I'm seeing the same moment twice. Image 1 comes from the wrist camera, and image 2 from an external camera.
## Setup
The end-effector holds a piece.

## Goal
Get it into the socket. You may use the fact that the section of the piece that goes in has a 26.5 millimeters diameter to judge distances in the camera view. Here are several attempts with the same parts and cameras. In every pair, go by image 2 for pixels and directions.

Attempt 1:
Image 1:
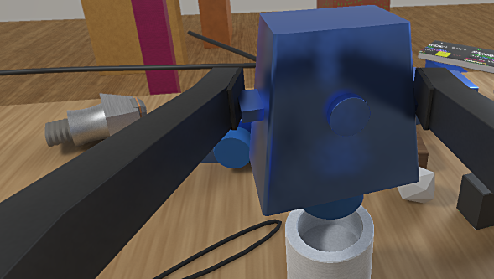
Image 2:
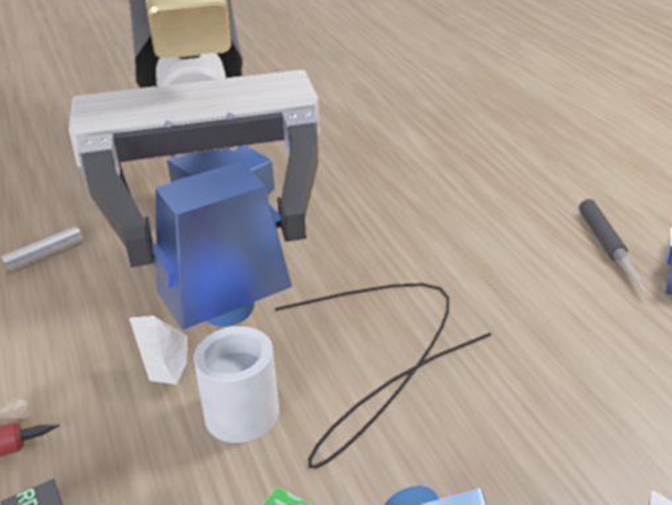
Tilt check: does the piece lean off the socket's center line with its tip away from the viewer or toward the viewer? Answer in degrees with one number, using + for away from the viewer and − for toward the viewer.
-0.5
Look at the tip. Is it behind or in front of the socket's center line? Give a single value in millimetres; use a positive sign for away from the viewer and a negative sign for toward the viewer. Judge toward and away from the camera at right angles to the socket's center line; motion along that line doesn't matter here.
7

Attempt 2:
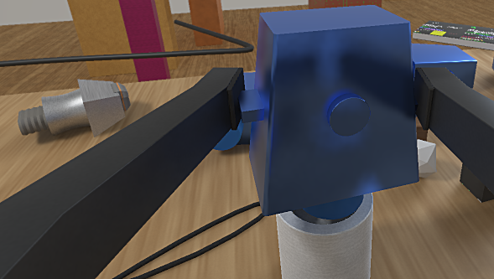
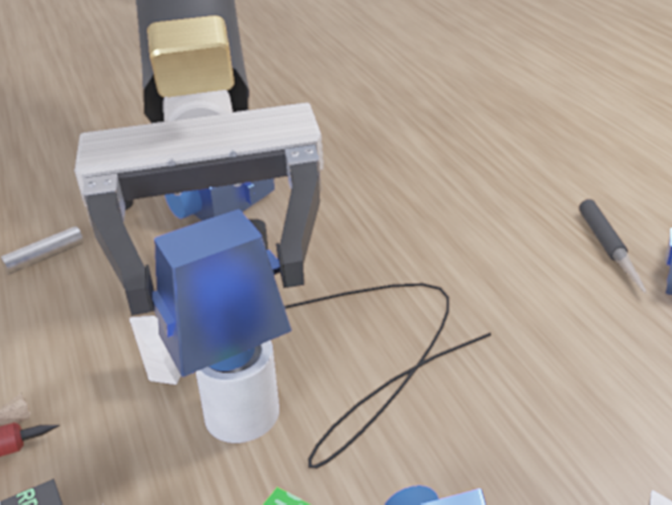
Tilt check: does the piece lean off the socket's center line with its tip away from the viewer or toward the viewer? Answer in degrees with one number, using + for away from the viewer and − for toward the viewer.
0.2

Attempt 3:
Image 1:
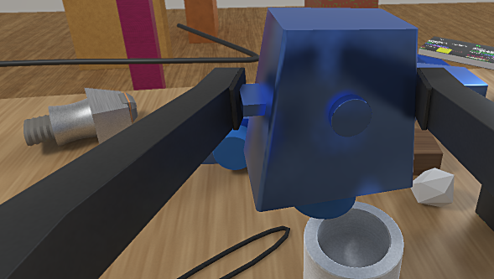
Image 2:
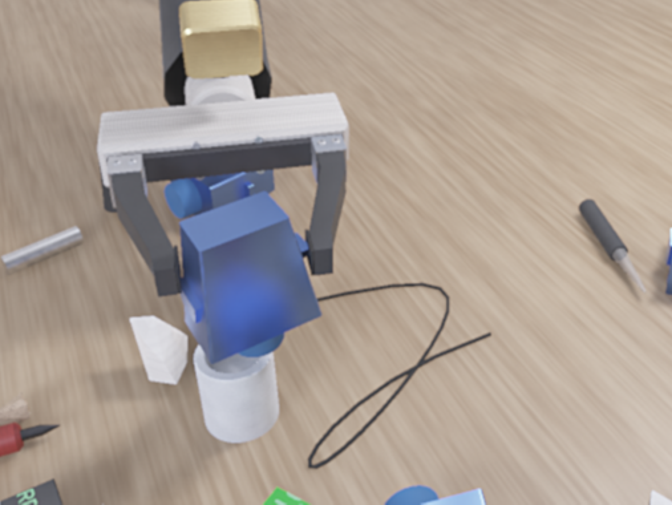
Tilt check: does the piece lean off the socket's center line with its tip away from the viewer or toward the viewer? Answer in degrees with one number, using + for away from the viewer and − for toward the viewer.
0.0
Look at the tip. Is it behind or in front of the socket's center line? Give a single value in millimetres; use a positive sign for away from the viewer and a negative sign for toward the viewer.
-7
